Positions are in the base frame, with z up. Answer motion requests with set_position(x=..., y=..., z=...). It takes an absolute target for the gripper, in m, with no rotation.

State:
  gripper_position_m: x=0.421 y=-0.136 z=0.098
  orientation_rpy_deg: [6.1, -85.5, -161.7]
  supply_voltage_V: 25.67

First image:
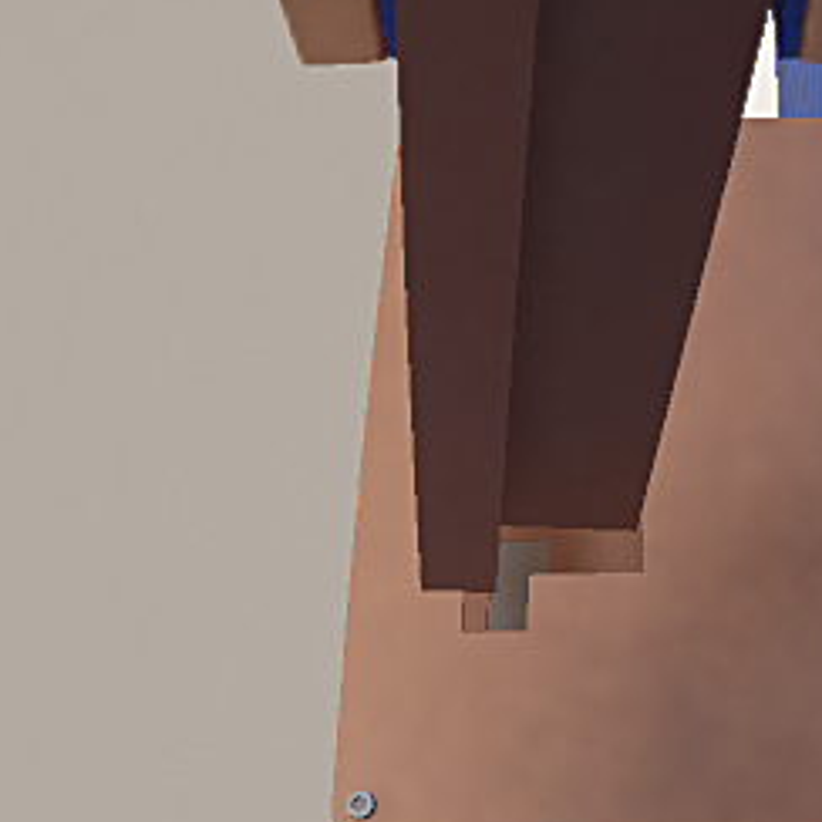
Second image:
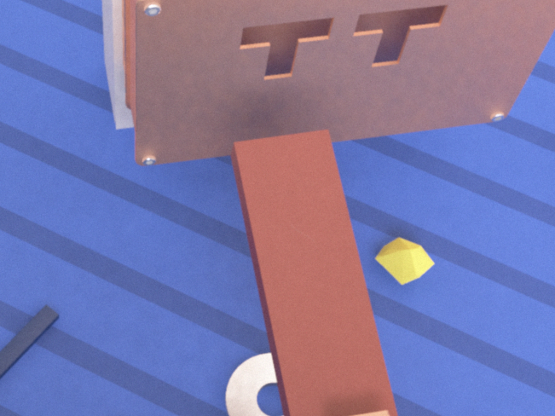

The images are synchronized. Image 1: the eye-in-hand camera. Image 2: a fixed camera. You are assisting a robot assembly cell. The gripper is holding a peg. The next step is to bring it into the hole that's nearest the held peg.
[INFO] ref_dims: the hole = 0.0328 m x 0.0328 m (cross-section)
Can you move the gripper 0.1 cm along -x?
set_position(x=0.420, y=-0.136, z=0.098)
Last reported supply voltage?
25.67 V
